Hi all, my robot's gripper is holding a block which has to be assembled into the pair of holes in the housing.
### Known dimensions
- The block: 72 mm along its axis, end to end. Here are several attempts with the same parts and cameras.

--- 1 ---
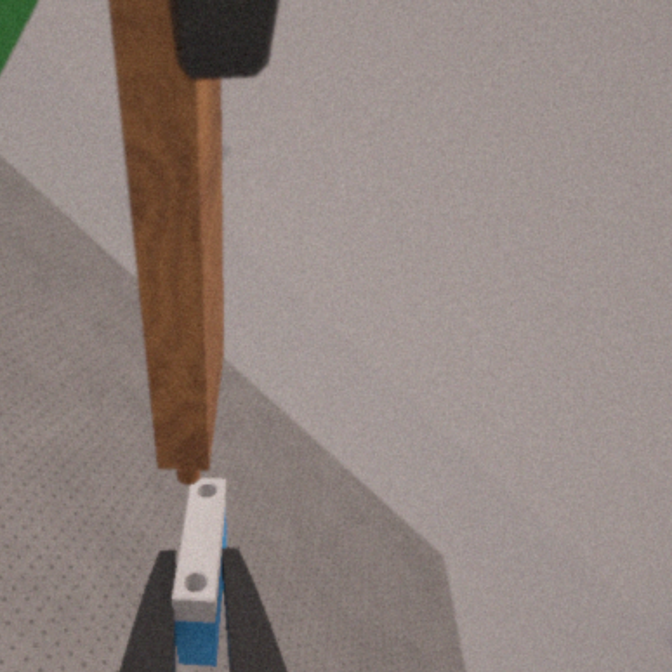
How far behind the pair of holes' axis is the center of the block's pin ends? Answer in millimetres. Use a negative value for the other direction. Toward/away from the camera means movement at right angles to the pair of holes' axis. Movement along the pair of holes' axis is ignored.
0.0

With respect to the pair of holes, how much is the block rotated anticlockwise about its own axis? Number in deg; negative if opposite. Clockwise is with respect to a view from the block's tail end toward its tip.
0

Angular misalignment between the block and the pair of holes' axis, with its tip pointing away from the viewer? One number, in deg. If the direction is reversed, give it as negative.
0

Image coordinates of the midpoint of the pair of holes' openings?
(201, 531)

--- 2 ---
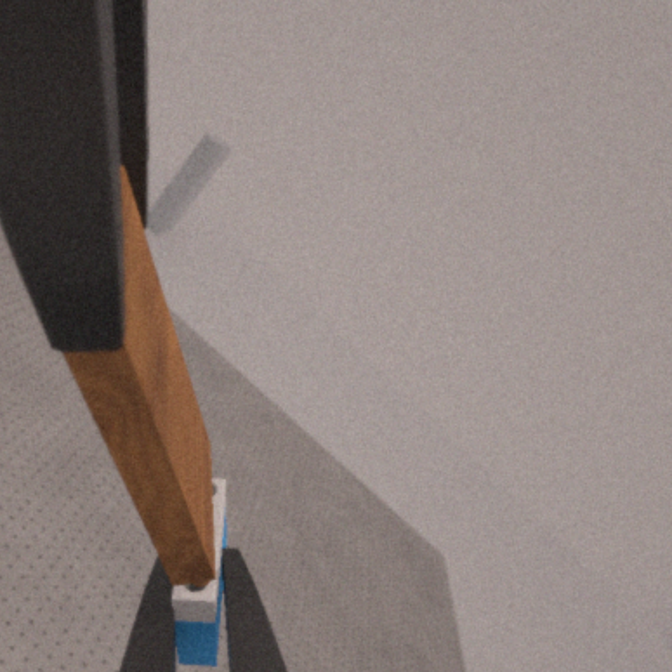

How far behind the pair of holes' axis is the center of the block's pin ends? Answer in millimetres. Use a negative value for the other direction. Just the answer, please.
0.0

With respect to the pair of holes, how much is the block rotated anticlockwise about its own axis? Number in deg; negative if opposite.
+6

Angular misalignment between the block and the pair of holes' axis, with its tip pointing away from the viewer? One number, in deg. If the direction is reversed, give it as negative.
+3

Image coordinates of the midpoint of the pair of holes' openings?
(201, 531)
